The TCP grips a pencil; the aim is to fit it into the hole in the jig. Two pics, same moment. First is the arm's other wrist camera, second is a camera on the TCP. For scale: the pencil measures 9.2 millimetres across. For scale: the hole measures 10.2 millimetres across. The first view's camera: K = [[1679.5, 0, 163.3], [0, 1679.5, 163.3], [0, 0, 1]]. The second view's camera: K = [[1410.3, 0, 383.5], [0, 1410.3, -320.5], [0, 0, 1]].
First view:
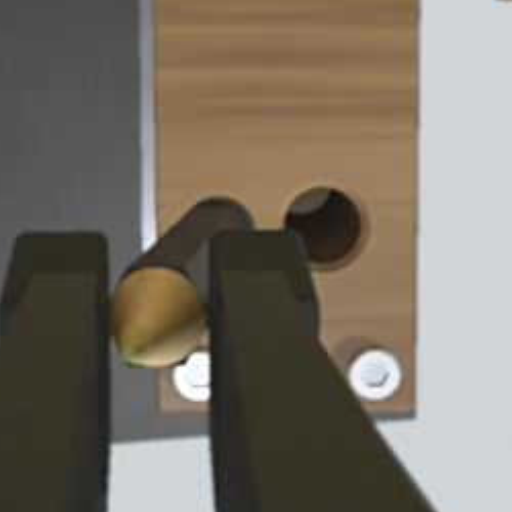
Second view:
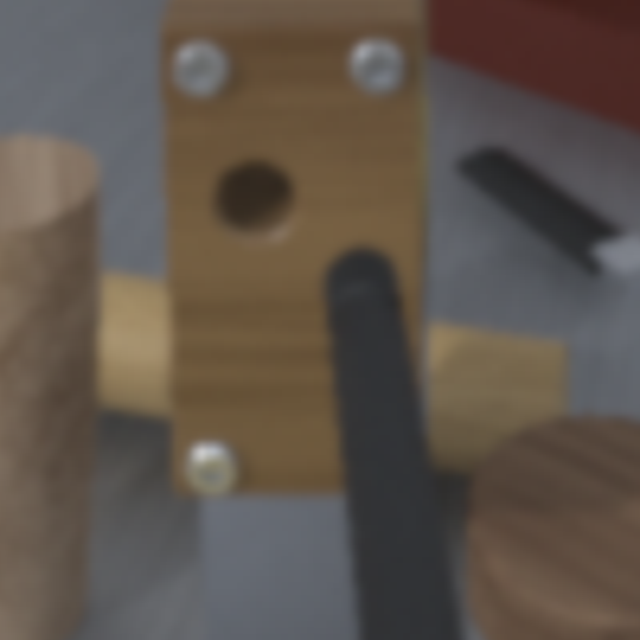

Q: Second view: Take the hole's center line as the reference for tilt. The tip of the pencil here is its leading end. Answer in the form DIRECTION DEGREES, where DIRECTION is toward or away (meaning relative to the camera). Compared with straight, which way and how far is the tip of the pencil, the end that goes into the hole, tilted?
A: toward 4
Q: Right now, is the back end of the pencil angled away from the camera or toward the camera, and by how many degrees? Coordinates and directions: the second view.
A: Away from the camera, 4 degrees
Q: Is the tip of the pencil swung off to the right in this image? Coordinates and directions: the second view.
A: No.
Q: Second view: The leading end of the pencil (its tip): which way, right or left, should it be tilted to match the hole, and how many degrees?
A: Right, 6°
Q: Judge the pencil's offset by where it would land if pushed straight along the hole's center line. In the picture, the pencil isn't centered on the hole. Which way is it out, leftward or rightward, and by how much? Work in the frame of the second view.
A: Rightward, 14 mm
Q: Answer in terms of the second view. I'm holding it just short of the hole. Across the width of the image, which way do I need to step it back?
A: To the left.
